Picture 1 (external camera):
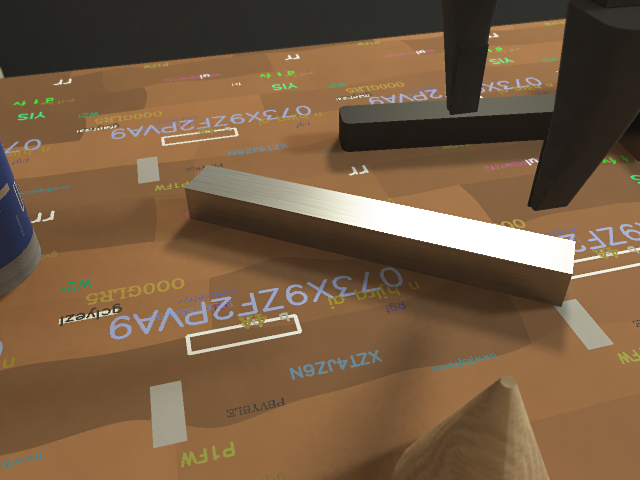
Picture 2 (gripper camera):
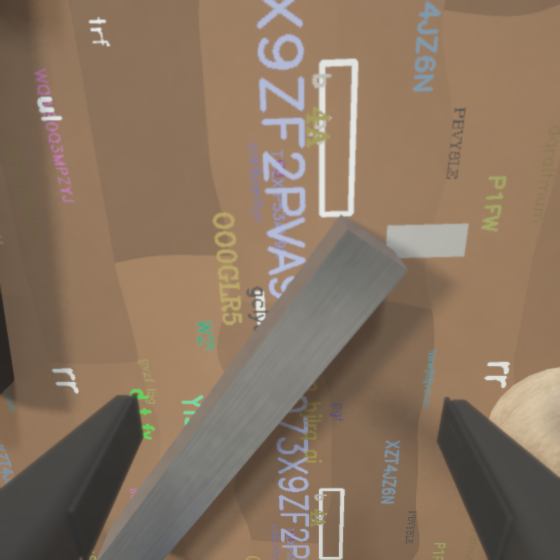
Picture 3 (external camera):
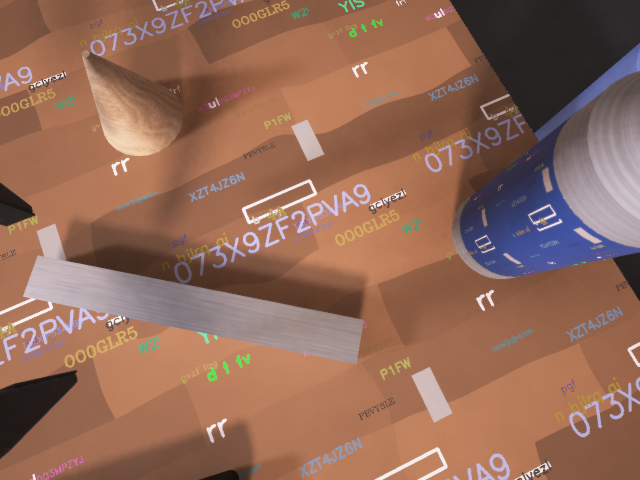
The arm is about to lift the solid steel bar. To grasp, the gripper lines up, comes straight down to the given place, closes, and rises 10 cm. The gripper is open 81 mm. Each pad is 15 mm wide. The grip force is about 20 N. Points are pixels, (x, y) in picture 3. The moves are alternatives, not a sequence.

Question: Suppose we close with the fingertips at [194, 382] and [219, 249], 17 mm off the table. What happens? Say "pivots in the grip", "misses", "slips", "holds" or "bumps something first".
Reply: holds

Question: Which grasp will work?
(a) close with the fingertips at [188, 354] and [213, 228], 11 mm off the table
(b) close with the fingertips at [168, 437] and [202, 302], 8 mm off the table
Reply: (a)

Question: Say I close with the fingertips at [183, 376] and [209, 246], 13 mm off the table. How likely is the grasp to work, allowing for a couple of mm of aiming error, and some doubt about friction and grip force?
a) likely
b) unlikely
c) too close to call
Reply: a
